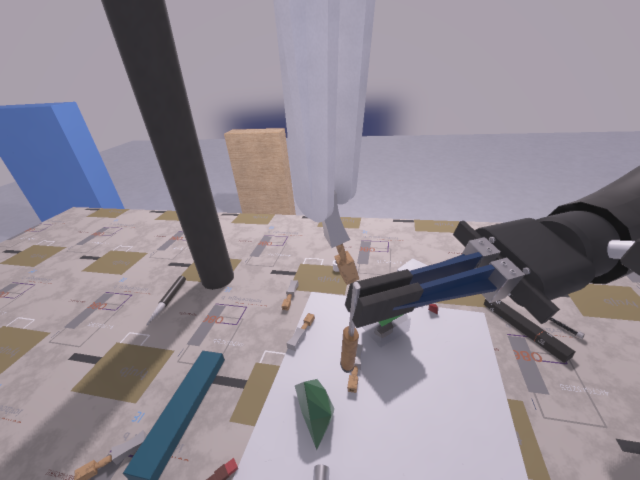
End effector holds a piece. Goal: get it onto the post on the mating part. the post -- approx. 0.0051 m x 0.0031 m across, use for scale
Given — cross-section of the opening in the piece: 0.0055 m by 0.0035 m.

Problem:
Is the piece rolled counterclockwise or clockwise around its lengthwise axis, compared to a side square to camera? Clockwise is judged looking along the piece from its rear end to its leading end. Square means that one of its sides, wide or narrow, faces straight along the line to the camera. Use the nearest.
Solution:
Counterclockwise
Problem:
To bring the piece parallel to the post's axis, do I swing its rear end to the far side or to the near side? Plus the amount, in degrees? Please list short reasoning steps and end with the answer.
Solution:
Leading end at (349, 277)
30 mm back along its center line: (337, 238)
If it were straight, that would be at (353, 241)
The difference has a component of 2.8 px to the far side
At about 1.34 px/mm, that's 2.8 / 1.34 = 2.1 mm
Its rear end leans asin(2.1 / 30) = 4° that way, so its leading end points to the near side
Answer: 4 deg to the near side
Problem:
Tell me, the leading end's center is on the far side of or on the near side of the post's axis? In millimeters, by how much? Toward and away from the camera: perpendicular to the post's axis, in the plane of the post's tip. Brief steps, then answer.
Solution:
Leading end at (349, 277), post at (356, 285)
Gap along the axis ≈ 3.4 mm
Pushed straight on, it lands at (349, 280)
Its miss has a component of 3.9 px to the far side
Scale that way ≈ 1.35 px/mm
Offset = 3.9 / 1.35 = 2.9 mm
Answer: 2.9 mm to the far side
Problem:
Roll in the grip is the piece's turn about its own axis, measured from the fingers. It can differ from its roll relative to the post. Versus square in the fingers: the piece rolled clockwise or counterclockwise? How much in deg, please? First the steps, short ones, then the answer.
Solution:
Across its leading end, its midline runs from (343, 279) to (356, 274)
Square in the fingers, that would run from (345, 281) to (354, 272)
So it's rolled about 31° clockwise
Answer: 31 deg clockwise
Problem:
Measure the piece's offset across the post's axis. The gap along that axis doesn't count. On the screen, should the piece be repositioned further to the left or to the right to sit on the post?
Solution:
It should be repositioned further to the right.
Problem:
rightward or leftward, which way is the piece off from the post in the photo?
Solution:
leftward
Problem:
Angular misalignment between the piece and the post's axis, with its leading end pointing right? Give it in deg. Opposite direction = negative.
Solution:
17
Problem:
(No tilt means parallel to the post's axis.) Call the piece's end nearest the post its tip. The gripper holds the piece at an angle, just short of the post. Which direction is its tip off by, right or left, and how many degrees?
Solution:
Right, 17 degrees
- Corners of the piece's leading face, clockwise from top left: (340, 274), (353, 268), (360, 279), (346, 285)
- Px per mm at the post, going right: 1.7
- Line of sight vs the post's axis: 37 deg
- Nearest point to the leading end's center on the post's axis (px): (357, 281)
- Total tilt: 17 deg
